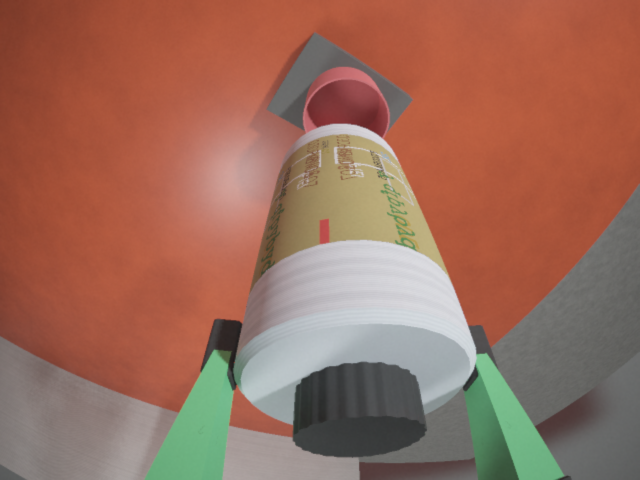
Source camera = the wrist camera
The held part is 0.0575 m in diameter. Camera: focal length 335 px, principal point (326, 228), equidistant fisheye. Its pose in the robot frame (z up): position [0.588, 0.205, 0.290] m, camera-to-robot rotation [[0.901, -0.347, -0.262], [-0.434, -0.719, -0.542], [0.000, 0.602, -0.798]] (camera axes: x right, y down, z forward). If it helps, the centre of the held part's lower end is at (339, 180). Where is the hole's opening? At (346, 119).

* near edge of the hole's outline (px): (341, 79)
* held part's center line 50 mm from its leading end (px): (345, 245)
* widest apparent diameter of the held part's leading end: 112 px
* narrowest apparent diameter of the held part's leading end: 99 px
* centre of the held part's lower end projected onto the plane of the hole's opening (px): (335, 121)

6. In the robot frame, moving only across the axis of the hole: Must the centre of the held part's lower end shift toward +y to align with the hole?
no

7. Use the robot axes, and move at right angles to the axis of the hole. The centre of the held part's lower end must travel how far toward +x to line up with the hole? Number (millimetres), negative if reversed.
+8

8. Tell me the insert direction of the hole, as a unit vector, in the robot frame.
[0.00, 0.00, -1.00]

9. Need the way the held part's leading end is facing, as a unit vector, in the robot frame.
[-0.02, -0.03, -1.00]

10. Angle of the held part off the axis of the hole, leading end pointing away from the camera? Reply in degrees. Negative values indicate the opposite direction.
+1.8

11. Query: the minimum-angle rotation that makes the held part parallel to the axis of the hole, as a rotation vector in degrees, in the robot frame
[2, -1, 0]
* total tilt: 1.9°
